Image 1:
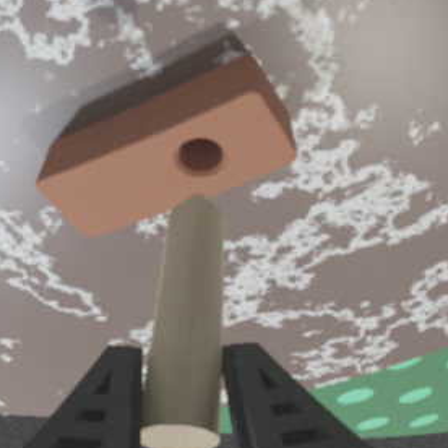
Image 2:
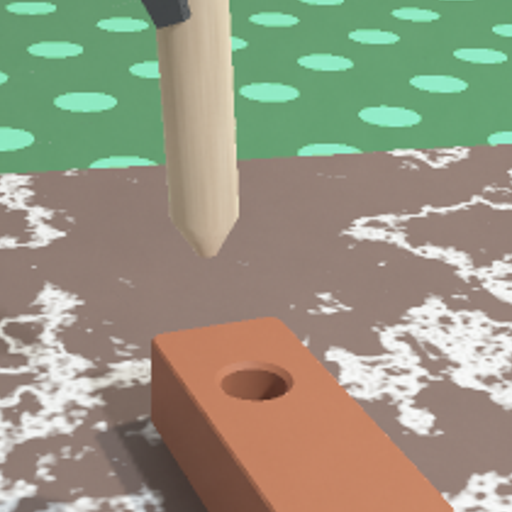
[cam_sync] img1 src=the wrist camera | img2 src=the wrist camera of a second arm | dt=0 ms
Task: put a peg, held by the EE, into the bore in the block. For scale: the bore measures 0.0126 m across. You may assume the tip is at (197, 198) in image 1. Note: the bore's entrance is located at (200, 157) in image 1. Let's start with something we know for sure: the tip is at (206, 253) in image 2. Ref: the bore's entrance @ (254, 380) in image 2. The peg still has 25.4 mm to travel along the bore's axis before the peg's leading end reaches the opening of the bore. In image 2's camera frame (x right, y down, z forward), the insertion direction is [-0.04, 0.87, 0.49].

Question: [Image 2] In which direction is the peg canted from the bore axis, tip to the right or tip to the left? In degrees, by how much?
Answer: 4 degrees right

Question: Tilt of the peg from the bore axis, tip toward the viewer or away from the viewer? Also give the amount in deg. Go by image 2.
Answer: 1 degree away
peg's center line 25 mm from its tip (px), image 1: (191, 281)
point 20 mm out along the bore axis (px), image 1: (199, 209)
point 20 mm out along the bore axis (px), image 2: (258, 284)
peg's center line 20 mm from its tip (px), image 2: (200, 146)
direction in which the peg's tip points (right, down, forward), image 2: [0.03, 0.87, 0.50]
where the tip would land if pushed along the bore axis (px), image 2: (204, 376)
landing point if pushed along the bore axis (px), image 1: (199, 131)
